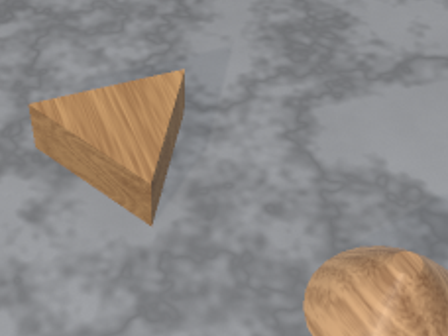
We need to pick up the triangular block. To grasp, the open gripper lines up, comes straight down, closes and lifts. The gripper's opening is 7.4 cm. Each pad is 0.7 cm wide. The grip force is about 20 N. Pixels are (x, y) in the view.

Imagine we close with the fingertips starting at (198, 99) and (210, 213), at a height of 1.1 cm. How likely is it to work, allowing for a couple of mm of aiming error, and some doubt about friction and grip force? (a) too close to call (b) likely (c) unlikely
c
